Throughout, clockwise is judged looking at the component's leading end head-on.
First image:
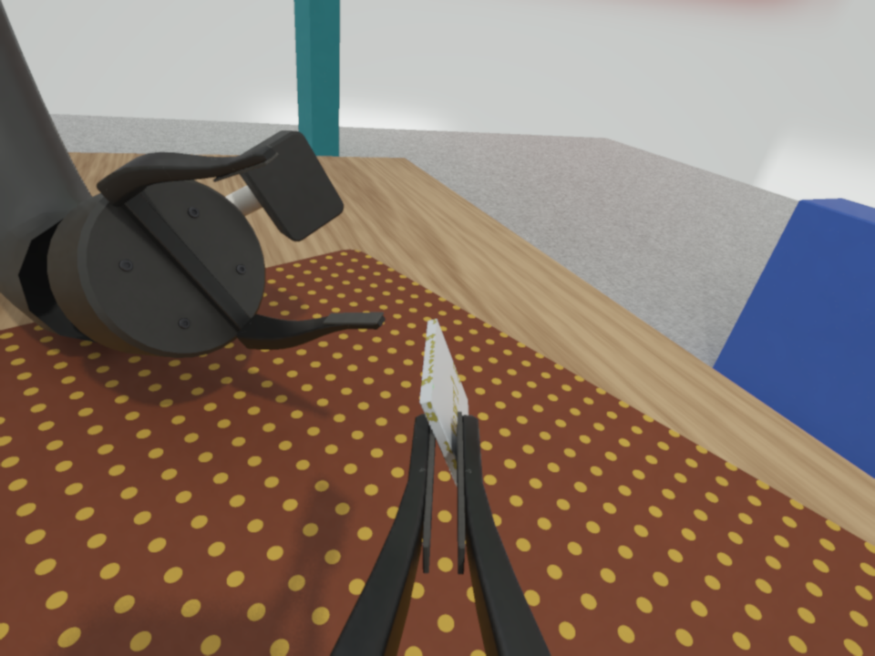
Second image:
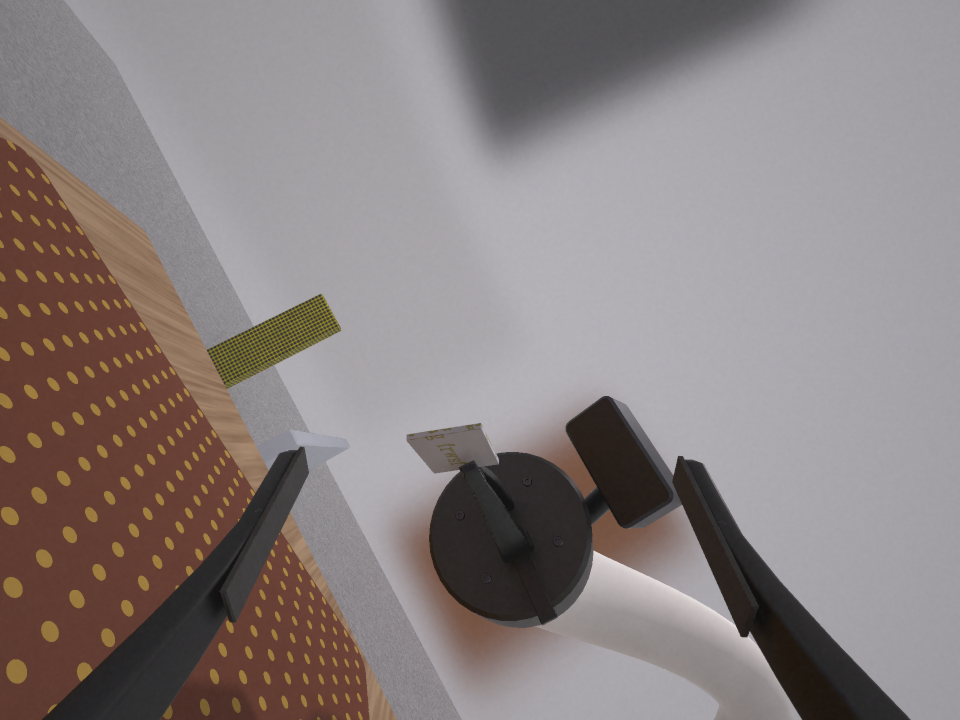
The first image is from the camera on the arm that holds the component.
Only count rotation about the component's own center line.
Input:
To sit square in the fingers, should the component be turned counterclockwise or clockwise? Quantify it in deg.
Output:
counterclockwise, 19 degrees
